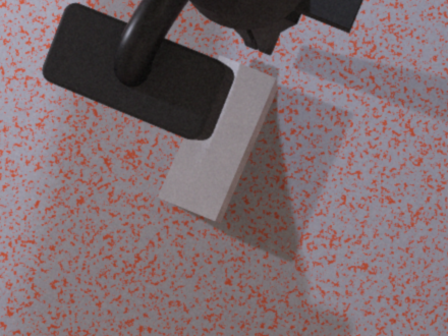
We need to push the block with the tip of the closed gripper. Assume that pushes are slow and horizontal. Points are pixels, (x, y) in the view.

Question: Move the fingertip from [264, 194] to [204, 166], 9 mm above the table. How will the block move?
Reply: It slides, and turns clockwise by about 30° (seen from above).
